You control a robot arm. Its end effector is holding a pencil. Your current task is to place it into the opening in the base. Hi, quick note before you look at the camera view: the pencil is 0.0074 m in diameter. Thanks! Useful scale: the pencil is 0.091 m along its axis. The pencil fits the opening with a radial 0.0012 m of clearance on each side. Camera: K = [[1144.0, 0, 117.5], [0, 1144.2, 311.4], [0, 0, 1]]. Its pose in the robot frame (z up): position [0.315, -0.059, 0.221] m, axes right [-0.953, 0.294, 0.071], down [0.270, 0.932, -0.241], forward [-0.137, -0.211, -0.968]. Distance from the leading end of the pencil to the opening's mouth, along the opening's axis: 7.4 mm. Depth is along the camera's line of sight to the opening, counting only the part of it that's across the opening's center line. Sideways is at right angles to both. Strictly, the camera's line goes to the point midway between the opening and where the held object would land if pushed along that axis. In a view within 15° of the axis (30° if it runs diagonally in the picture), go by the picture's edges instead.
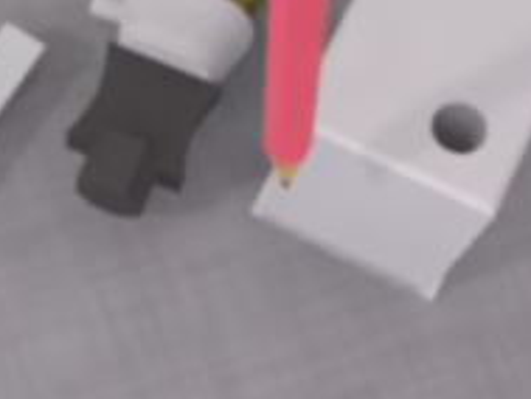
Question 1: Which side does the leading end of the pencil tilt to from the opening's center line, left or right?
right
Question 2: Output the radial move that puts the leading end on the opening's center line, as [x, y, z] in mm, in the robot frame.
[-33.8, -3.9, 1.7]
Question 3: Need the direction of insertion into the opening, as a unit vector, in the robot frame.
[-0.06, 0.06, -1.00]
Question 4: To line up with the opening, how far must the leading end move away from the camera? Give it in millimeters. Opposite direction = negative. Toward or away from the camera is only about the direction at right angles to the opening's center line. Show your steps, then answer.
Leading end at (285, 186), opening at (459, 128)
Gap along the axis ≈ 7.4 mm
Pushed straight in, it lands at (278, 203)
Its miss has a component of 147.7 px toward the camera
Scale that way ≈ 5.46 px/mm
Offset = 147.7 / 5.46 = 27.1 mm
Final answer: 27.1
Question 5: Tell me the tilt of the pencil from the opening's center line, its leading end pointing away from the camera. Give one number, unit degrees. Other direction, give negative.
-6
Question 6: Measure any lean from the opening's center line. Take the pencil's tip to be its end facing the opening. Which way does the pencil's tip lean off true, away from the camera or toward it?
Toward
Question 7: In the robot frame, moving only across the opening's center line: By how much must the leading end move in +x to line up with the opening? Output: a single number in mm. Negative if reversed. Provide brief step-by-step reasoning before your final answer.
Move right ≈ 20.7 mm, along [-0.69, 0.72, 0.08]
Move away from the camera ≈ 27.1 mm, along [-0.72, -0.69, 0.00]
x: 20.7 × -0.69 + 27.1 × -0.72 = -33.8 mm
Final answer: -33.8
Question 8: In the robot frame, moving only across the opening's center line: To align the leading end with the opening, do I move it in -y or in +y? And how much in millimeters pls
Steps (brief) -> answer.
Move right ≈ 20.7 mm, along [-0.69, 0.72, 0.08]
Move away from the camera ≈ 27.1 mm, along [-0.72, -0.69, 0.00]
y: 20.7 × 0.72 + 27.1 × -0.69 = -3.8 mm
Final answer: -y, 3.8 mm
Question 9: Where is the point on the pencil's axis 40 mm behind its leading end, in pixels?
(297, 22)
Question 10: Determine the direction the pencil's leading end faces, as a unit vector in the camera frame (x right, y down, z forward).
[0.09, 0.43, 0.90]
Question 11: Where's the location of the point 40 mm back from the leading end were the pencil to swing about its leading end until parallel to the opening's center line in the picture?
(329, 65)
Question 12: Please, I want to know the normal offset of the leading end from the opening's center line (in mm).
34.1 mm
